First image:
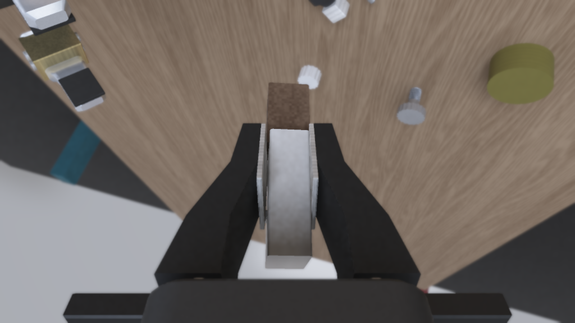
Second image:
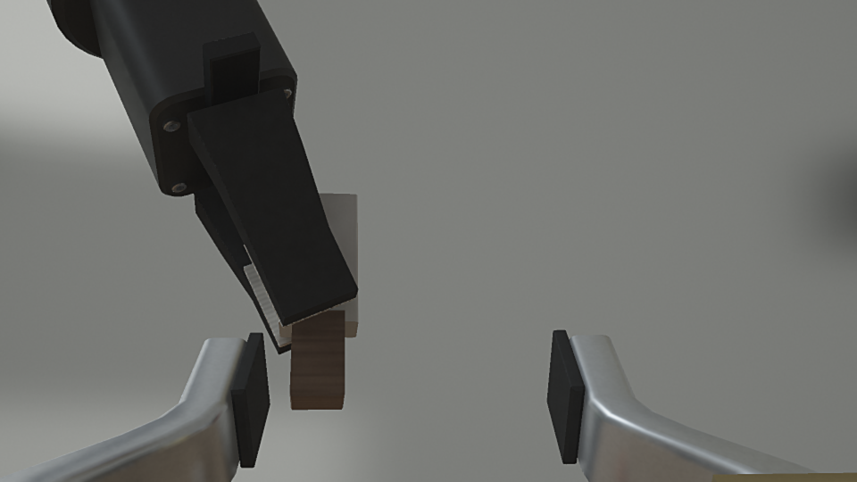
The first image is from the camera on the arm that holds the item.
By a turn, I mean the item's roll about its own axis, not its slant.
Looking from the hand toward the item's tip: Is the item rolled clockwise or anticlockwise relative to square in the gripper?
clockwise
